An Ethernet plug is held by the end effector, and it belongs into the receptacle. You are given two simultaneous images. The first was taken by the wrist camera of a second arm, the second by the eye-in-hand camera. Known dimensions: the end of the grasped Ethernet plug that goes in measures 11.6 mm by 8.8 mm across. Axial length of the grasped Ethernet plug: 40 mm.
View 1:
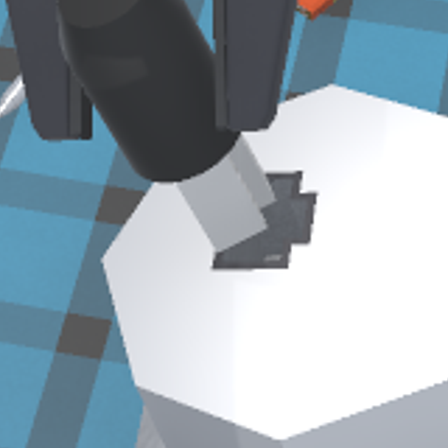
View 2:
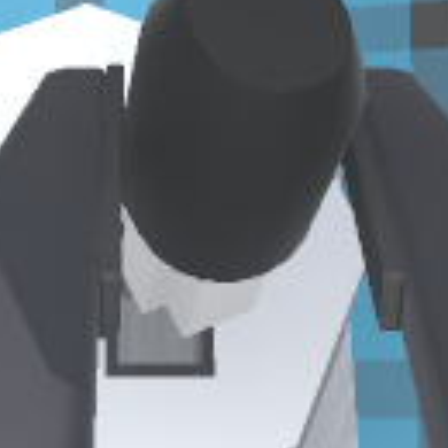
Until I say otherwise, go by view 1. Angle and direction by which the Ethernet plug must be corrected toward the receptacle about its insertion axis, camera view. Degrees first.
25.8° clockwise
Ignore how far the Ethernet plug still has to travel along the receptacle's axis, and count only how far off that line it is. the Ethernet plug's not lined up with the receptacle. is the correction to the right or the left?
to the right
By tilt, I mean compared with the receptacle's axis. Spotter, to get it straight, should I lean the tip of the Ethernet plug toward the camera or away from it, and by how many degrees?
Away from the camera, 2.1°
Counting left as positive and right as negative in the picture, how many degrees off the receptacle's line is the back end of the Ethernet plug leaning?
5.7°
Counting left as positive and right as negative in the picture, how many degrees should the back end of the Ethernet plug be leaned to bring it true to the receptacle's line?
-5.7°
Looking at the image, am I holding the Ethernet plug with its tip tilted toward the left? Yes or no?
No
